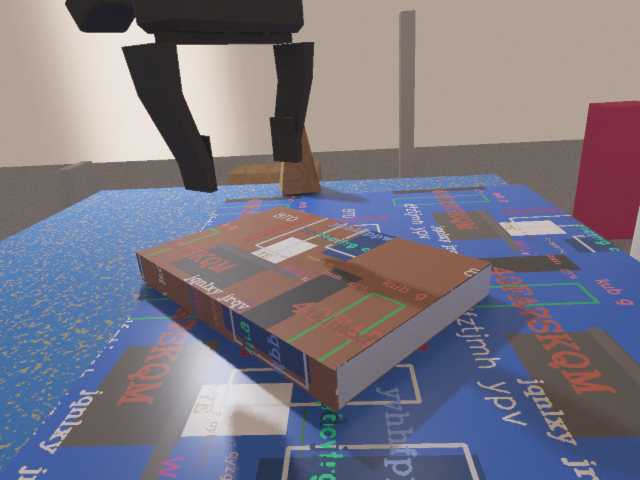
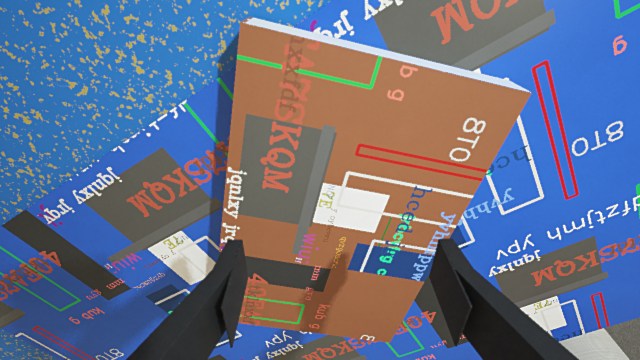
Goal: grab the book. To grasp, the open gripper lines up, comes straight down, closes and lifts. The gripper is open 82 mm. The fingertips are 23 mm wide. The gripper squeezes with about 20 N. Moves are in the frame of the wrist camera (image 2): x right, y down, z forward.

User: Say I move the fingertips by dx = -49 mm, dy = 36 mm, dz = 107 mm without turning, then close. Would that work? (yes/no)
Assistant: no

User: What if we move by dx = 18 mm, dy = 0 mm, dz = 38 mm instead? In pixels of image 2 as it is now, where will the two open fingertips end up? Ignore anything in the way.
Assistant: (293, 242) and (442, 242)

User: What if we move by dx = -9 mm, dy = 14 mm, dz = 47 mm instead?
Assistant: (247, 263) and (389, 262)

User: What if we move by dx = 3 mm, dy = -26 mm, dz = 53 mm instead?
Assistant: (270, 194) and (407, 194)

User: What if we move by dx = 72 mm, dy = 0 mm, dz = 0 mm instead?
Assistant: (410, 259) and (597, 258)

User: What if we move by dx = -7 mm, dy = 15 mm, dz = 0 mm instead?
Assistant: (230, 294) and (418, 293)

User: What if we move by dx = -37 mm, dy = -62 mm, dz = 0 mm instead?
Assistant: (160, 116) and (348, 116)

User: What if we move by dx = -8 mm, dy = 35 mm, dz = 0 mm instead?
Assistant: (227, 339) and (415, 338)
